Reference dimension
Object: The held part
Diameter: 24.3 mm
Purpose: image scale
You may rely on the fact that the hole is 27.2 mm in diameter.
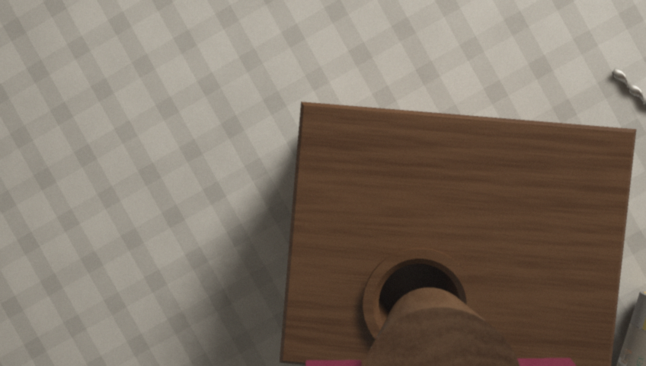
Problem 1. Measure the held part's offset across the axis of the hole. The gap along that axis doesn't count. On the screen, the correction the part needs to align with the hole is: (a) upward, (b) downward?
(b) downward

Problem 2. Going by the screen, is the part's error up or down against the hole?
The error is up on the screen.

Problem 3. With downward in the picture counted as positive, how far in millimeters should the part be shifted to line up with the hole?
+1 mm

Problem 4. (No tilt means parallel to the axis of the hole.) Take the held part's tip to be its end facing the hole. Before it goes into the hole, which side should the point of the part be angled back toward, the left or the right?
It should be angled back toward the left.

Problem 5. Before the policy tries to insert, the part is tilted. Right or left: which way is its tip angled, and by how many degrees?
Right, 4.1 degrees

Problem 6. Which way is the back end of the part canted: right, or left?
It's canted left.

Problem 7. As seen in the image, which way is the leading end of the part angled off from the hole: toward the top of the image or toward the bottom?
bottom
